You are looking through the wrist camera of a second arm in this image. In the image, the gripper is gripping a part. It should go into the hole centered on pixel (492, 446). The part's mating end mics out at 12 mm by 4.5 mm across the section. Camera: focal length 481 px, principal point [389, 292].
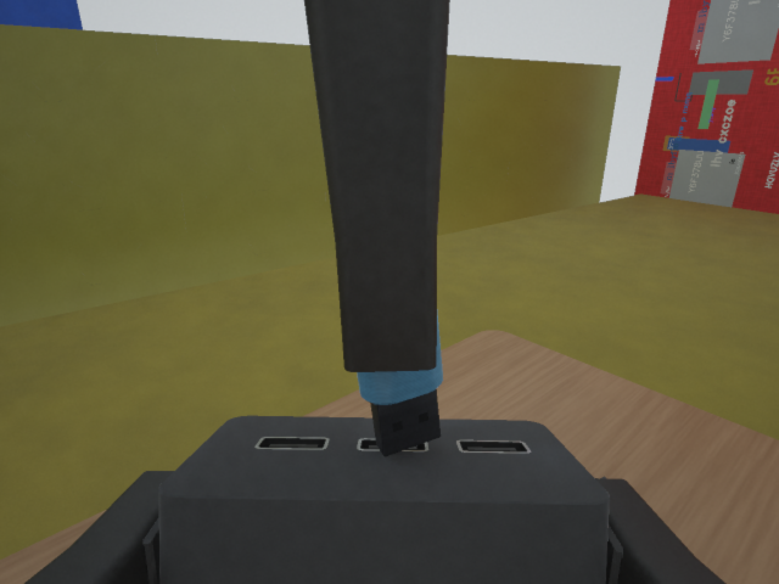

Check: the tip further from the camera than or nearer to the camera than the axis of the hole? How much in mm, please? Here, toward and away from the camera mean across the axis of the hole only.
nearer, 4.7 mm
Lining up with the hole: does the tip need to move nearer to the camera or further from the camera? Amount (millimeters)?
further, 4.7 mm
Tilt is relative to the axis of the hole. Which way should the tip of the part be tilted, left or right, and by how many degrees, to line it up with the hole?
Left, 5 degrees
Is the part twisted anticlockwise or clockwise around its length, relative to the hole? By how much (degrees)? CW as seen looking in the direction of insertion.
anticlockwise, 21 deg
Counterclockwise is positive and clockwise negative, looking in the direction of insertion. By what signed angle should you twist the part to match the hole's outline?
-21°
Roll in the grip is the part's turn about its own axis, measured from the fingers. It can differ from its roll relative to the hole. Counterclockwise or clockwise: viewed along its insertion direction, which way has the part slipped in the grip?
It has slipped counterclockwise in the grip.
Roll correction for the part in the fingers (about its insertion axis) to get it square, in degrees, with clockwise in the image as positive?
22°
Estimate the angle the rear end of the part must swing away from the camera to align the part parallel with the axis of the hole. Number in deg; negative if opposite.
+16
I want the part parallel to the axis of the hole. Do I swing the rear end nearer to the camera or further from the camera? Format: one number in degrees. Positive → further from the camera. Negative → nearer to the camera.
+16
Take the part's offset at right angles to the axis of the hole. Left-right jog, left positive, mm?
-16.3 mm
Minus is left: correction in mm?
16.3 mm
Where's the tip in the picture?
[408, 441]
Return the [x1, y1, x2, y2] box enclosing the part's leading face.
[376, 425, 441, 458]
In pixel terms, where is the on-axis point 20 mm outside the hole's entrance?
[495, 347]
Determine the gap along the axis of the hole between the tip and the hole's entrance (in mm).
1.7 mm
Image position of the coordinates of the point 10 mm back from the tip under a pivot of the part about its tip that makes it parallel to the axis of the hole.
[409, 390]
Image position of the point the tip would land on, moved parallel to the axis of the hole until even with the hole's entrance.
[408, 450]
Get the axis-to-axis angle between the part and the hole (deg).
17 deg
